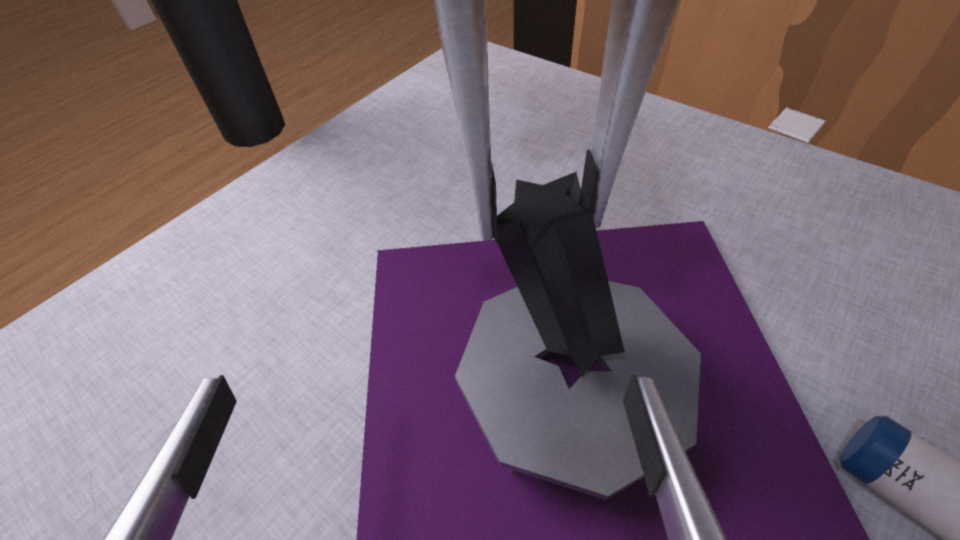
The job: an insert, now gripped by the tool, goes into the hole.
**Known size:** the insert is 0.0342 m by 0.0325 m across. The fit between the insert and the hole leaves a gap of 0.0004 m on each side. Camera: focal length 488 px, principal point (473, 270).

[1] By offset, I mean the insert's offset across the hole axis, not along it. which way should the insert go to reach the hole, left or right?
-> left
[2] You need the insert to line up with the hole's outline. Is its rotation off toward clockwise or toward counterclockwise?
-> It's off toward counterclockwise.
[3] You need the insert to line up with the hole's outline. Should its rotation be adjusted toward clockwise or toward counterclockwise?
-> It should be adjusted toward clockwise.
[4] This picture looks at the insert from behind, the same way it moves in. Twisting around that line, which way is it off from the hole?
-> Counterclockwise.
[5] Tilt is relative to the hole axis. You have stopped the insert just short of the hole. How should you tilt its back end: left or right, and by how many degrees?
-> Right, 16°
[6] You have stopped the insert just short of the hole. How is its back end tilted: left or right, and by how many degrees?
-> Left, 16°
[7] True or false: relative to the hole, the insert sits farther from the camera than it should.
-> True
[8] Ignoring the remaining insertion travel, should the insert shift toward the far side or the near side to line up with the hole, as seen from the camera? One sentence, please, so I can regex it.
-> It should shift toward the near side.
